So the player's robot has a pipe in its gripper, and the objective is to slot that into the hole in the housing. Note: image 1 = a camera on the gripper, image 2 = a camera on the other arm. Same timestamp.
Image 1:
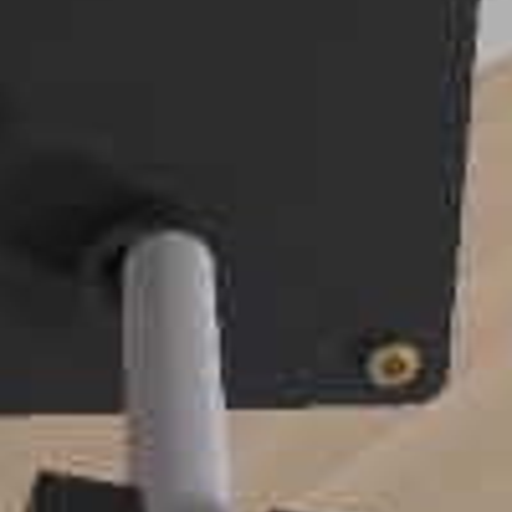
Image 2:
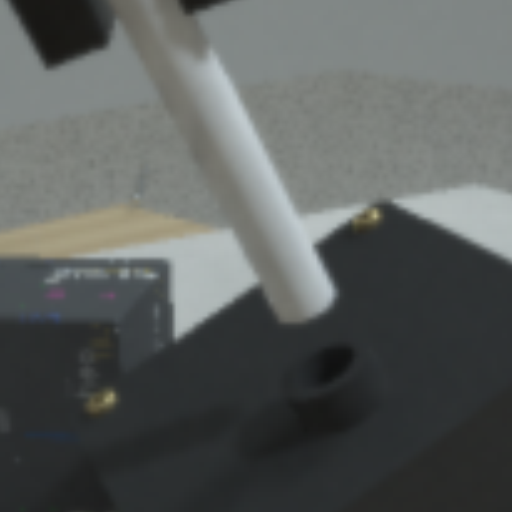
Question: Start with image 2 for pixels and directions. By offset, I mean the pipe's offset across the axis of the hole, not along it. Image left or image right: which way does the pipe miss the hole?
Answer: Image right
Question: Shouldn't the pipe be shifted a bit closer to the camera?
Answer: Yes
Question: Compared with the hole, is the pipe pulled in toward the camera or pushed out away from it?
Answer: Pushed out
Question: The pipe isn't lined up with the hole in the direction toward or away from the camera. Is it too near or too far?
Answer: Too far
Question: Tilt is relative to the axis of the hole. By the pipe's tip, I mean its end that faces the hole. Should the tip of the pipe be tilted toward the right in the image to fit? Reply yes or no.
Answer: yes
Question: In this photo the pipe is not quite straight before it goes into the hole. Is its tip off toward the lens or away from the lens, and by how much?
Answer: Away from the lens, 2.7°
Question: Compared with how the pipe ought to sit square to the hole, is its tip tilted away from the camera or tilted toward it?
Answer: Away from the camera
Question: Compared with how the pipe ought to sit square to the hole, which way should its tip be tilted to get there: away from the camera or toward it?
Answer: Toward it
